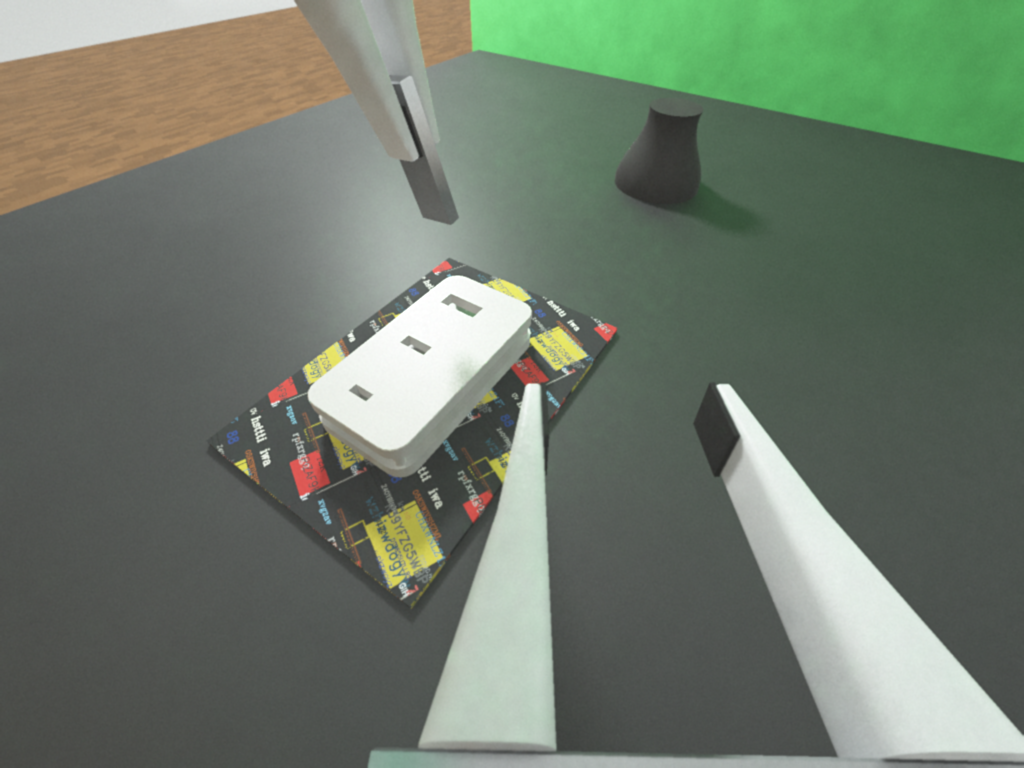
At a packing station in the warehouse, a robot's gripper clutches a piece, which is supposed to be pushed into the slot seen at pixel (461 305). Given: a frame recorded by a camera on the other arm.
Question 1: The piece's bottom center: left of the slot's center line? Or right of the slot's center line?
Left
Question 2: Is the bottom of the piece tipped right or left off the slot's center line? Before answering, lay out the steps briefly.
Bottom at (441, 218)
20 mm back along its center line: (426, 178)
If it were straight, that would be at (435, 177)
The difference has a component of 9.8 px left
At about 2.24 px/mm, that's 9.8 / 2.24 = 4.4 mm
Its top leans asin(4.4 / 20) = 13° that way, so its bottom points right
So: Right
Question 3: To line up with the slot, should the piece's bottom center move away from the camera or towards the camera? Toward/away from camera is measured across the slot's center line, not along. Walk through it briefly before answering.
Bottom at (441, 218), slot at (461, 305)
Gap along the axis ≈ 42.5 mm
Pushed straight in, it lands at (449, 289)
Its miss has a component of 16.5 px away from the camera
Scale that way ≈ 1.15 px/mm
Offset = 16.5 / 1.15 = 14.3 mm
So: Towards
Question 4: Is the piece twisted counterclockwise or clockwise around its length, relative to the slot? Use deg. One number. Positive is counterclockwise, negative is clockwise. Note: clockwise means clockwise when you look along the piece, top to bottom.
-3
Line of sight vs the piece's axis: 62°
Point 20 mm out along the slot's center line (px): (458, 274)
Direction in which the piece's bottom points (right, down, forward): [0.20, 0.60, 0.78]
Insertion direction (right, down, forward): [-0.01, 0.64, 0.77]
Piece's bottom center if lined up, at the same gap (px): (454, 233)
